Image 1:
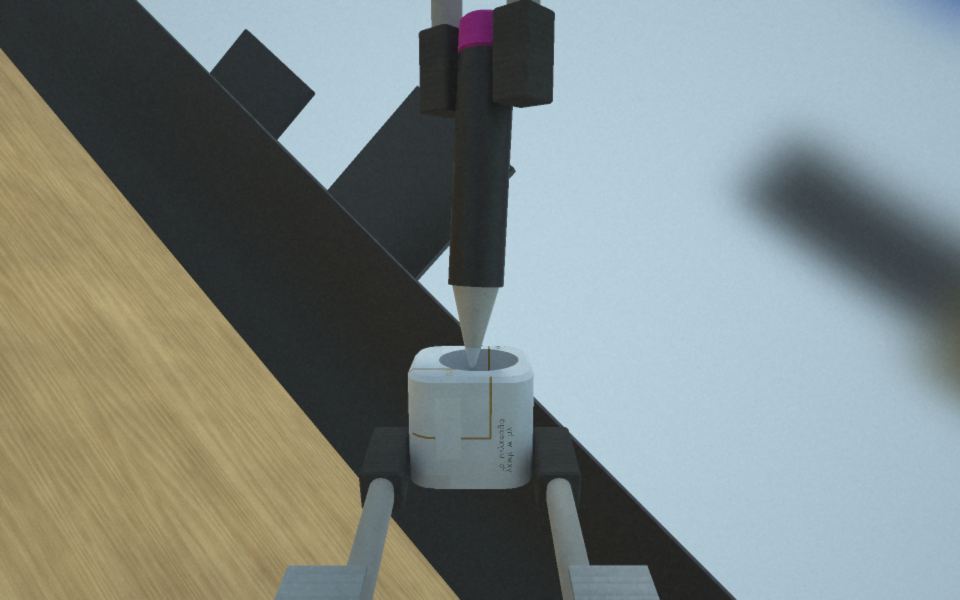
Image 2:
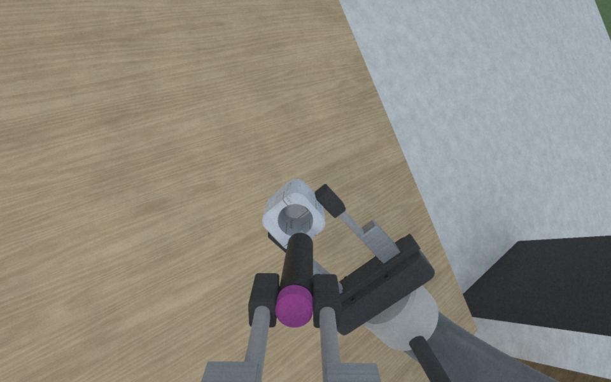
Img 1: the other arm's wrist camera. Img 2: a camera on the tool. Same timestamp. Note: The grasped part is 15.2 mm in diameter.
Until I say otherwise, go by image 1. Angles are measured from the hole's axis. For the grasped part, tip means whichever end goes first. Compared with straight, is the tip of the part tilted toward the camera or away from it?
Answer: The tip is tilted 5° toward the camera.
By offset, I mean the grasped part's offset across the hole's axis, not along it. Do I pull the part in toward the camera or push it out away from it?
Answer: Push it out away from the camera, 8.4 mm.
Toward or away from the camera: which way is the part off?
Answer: Toward the camera
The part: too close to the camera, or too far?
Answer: Too close
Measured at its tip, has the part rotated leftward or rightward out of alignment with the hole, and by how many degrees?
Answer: Leftward, 3°
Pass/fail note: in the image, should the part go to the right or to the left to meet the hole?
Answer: To the right
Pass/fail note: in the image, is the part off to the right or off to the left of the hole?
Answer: Off to the left
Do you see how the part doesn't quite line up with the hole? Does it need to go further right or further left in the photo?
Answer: It needs to go further right.
